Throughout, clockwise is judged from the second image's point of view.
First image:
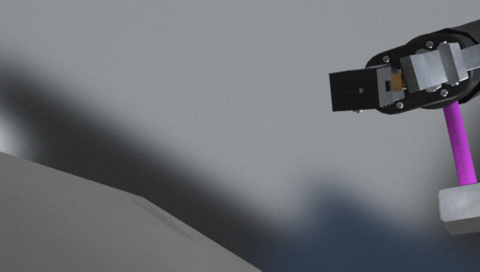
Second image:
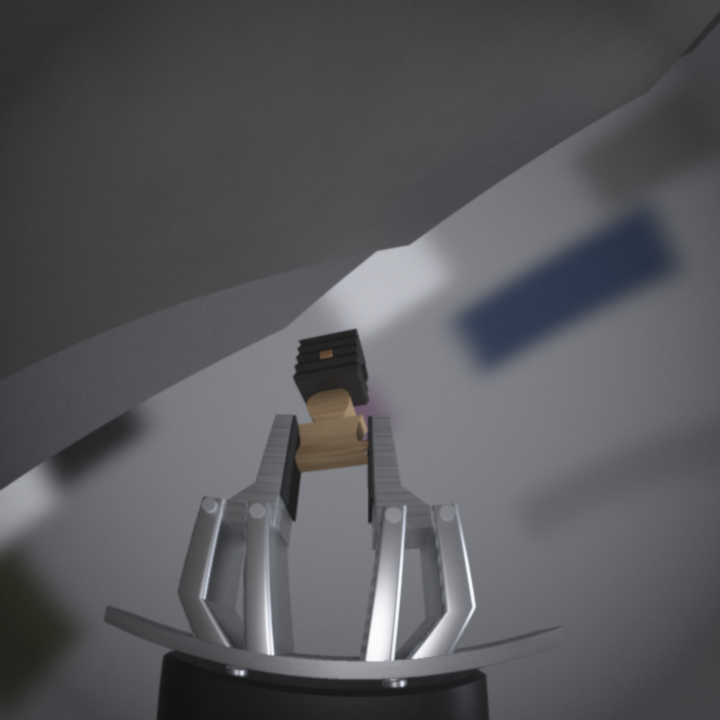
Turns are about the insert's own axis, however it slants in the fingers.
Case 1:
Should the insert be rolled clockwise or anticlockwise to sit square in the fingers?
clockwise
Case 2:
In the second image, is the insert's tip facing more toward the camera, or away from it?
away
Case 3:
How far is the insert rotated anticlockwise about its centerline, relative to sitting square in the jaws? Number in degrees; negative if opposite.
+12
